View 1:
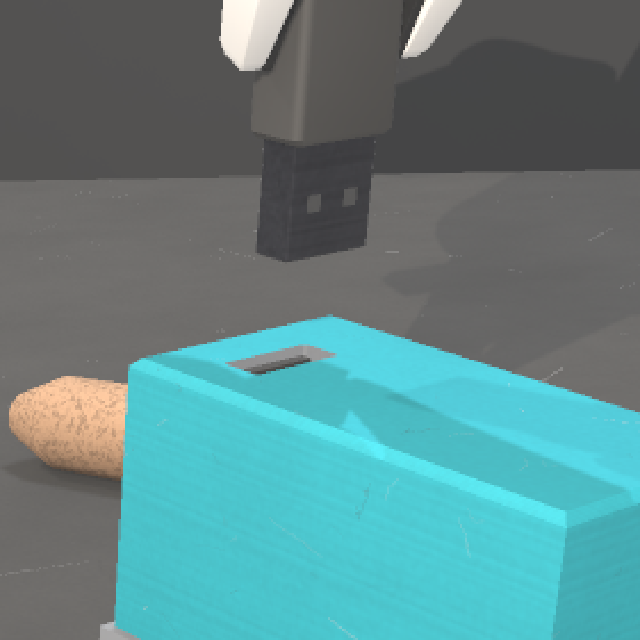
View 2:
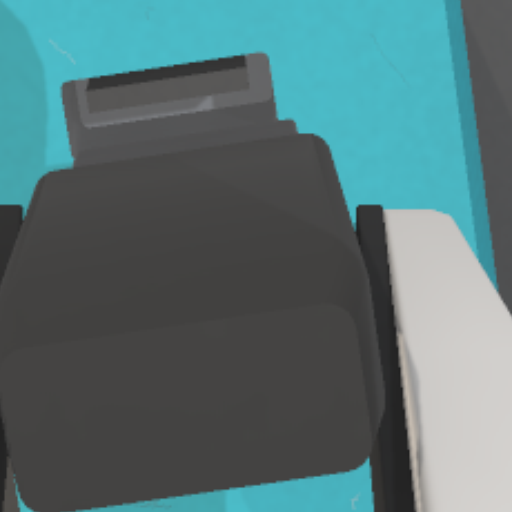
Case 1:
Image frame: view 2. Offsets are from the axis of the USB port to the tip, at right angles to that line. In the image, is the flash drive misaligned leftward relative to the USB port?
No
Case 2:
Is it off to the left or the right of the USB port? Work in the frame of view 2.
right
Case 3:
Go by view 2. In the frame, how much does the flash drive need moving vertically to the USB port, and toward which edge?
2 mm, toward the top edge
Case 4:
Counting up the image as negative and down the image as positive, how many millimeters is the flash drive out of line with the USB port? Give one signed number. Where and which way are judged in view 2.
+2 mm
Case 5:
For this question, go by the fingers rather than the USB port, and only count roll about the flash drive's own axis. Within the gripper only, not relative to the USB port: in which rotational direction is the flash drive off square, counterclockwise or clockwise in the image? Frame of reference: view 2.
Counterclockwise
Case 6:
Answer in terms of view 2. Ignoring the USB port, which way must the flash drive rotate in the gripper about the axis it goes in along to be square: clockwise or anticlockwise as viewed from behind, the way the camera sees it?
clockwise
